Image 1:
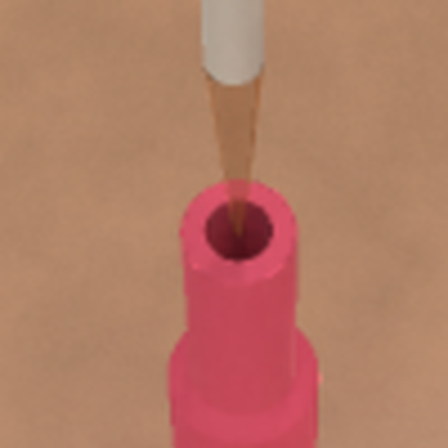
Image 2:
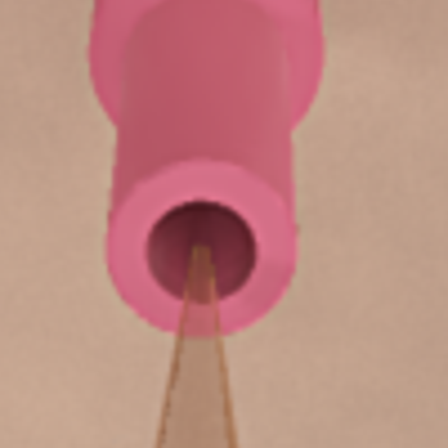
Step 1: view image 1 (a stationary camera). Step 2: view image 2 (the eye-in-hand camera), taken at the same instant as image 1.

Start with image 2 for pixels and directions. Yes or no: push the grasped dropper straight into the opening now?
Yes. It's lined up and straight, so push it straight in.
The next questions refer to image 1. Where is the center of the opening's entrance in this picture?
[238, 230]
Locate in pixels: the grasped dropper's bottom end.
[238, 230]
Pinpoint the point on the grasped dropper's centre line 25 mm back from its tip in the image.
[236, 144]
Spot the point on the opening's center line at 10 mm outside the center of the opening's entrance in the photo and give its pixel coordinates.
[237, 197]
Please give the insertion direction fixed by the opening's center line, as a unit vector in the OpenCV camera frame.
[0.02, 0.45, 0.89]
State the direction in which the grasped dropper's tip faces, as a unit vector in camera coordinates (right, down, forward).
[0.02, 0.45, 0.89]
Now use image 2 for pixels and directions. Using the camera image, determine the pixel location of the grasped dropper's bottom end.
[201, 253]
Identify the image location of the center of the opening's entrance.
[201, 252]
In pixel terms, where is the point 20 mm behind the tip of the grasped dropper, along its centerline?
[198, 351]
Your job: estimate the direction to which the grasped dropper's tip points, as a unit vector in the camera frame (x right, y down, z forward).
[0.04, -0.48, 0.88]
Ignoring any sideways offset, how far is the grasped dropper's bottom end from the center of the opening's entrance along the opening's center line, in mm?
0.2 mm
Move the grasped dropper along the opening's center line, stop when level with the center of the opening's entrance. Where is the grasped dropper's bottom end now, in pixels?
[201, 252]
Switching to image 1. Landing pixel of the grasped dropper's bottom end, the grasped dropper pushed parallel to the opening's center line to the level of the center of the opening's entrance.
[238, 230]
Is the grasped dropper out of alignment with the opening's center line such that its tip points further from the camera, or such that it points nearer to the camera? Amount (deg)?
0°
